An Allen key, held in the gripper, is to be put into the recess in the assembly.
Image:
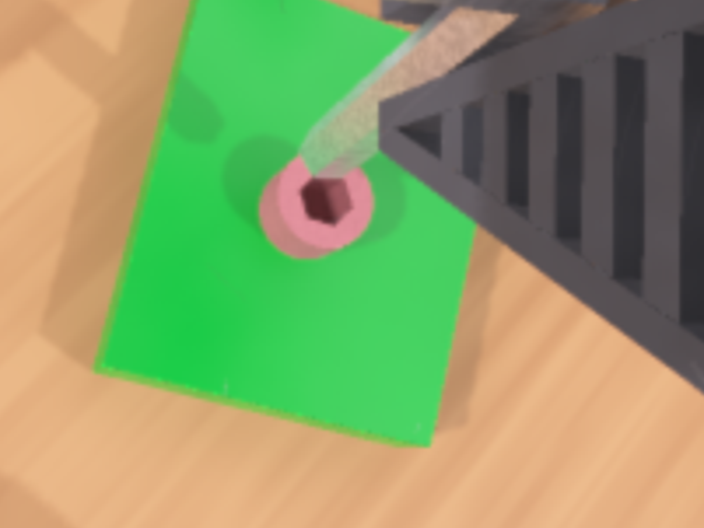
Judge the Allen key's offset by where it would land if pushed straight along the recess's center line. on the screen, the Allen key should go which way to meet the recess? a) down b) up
a
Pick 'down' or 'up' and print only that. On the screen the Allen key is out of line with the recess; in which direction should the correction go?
down
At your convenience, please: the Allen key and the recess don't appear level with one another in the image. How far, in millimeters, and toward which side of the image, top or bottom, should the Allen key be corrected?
Toward the bottom, 3.2 mm
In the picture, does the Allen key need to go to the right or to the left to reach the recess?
It needs to go to the right.
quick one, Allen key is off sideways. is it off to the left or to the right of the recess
to the left
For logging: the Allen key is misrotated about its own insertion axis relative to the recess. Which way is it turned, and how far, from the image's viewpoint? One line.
counterclockwise 14 degrees
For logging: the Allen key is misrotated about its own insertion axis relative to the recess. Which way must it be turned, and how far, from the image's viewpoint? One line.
clockwise 14 degrees
